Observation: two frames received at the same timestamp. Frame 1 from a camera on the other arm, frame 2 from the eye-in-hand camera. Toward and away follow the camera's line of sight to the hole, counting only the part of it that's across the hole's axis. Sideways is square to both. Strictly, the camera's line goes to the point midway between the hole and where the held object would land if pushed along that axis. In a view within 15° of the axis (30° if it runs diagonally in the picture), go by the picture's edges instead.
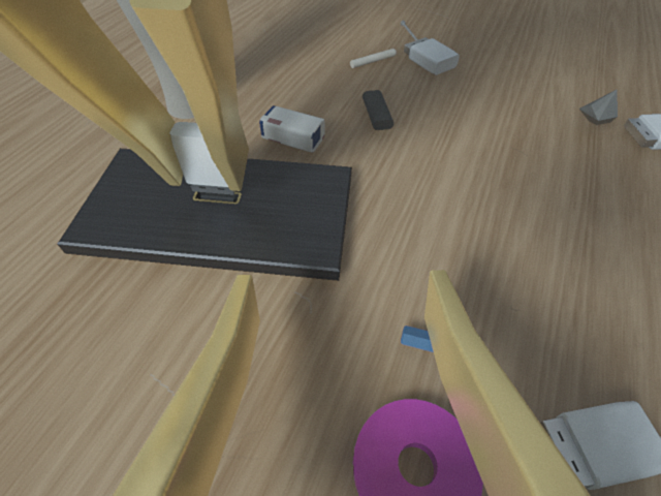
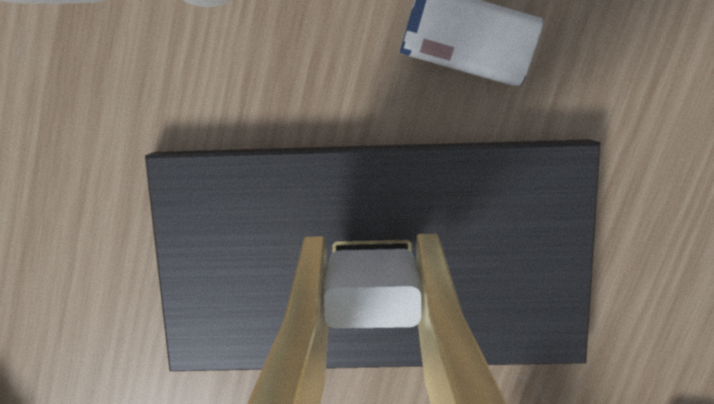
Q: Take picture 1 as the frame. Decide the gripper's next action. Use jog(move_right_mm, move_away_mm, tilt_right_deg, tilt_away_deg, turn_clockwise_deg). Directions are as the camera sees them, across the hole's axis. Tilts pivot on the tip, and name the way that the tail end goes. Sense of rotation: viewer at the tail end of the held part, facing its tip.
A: jog(0.1, -0.1, 0, 0, 0)
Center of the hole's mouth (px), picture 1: (217, 196)
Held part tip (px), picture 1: (214, 189)
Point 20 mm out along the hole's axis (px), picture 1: (207, 164)
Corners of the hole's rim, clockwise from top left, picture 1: (198, 190), (239, 194), (236, 202), (194, 198)
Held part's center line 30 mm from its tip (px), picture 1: (199, 137)
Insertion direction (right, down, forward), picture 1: [-0.01, 0.61, 0.79]
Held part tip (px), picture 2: (371, 258)
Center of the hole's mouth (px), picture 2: (372, 253)
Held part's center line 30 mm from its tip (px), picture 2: (372, 301)
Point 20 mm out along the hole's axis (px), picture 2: (372, 278)
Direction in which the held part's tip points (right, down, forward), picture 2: [0.02, -0.22, 0.98]
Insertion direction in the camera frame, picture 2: [0.02, -0.22, 0.98]
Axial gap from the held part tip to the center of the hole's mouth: 4.7 mm
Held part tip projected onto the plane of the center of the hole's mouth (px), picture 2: (371, 253)
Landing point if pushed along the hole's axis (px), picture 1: (216, 196)
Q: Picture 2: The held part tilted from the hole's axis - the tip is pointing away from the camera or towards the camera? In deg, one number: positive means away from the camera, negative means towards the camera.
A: 0.1
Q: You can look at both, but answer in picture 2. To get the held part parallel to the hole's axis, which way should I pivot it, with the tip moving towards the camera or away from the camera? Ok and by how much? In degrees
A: Towards, 0.1°
